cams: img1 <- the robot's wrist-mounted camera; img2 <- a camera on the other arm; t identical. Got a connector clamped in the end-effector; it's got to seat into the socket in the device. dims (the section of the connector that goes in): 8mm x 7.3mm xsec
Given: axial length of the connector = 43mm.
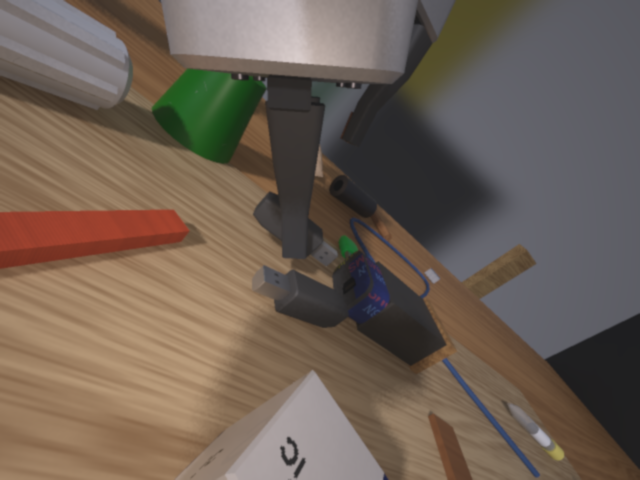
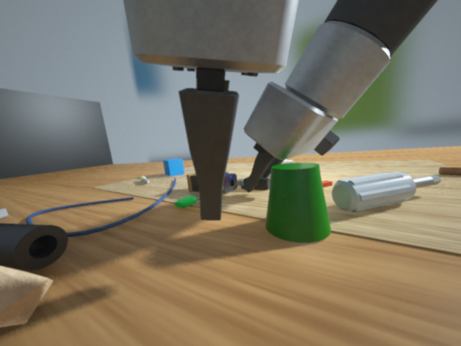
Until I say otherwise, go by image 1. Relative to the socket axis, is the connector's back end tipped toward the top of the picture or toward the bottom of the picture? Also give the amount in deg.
0°
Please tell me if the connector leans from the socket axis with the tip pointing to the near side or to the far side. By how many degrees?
0°
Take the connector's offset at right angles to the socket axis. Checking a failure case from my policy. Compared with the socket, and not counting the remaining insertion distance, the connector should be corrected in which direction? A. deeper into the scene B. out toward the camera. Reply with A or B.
B
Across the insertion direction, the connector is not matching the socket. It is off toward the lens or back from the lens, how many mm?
Back from the lens, 3.8 mm.
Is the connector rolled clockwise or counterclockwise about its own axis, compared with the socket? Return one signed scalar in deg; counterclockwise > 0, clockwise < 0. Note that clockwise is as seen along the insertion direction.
0
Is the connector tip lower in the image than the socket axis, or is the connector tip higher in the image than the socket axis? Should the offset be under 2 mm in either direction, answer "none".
higher
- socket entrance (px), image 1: [348, 285]
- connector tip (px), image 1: [331, 257]
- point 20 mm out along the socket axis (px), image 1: [319, 263]
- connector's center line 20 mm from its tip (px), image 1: [301, 233]
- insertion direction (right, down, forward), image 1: [0.73, 0.58, 0.37]
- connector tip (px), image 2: [238, 182]
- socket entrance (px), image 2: [232, 183]
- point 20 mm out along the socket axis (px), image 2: [244, 184]
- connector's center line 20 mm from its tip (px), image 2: [251, 183]
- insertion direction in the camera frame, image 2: [-0.79, -0.03, 0.61]
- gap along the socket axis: 15.0 mm
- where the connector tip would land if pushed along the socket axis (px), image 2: [229, 181]
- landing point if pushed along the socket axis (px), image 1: [352, 273]
